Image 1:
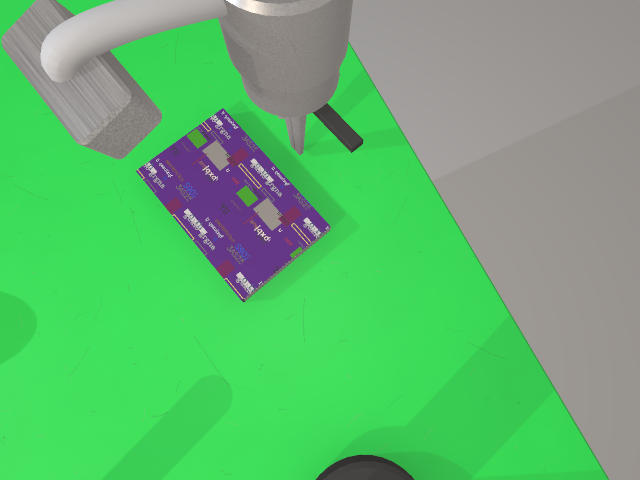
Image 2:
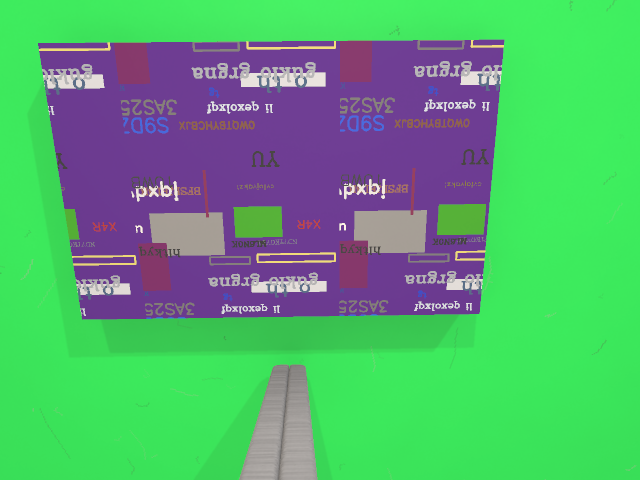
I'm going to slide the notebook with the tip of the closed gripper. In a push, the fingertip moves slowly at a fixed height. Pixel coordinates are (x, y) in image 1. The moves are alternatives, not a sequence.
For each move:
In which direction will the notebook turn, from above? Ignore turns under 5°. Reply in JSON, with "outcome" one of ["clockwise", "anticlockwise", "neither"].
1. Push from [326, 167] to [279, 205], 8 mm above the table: {"outcome": "clockwise"}
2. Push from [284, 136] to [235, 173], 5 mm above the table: {"outcome": "anticlockwise"}
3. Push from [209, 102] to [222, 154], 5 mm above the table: {"outcome": "neither"}
